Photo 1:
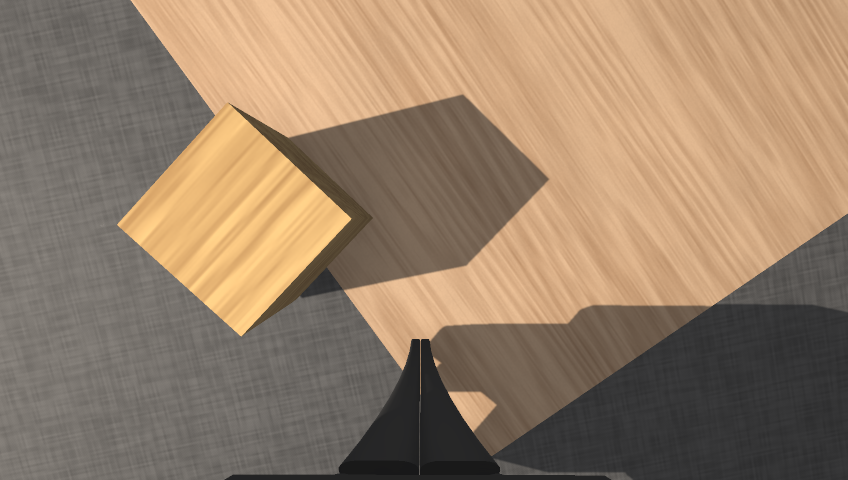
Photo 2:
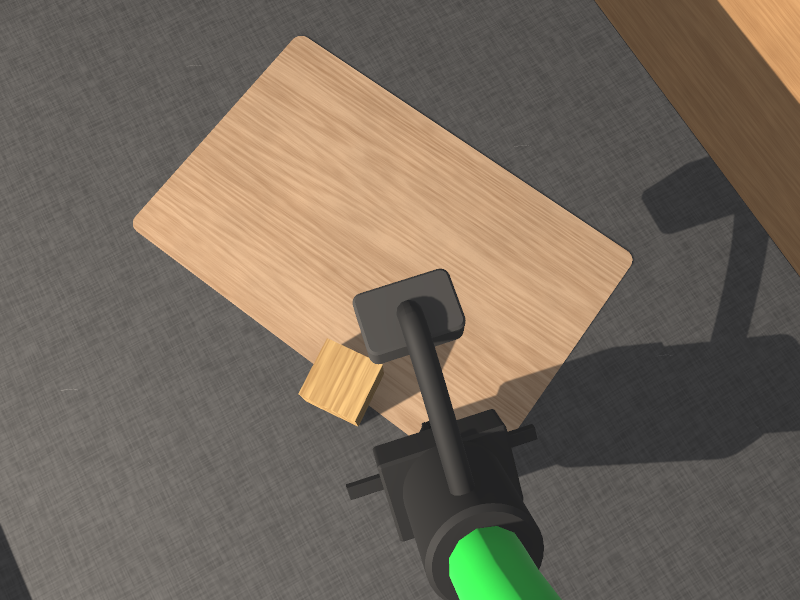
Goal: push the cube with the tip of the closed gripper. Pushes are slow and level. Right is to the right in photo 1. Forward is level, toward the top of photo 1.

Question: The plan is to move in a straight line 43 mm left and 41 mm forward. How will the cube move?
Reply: It slides along with almost no turn.
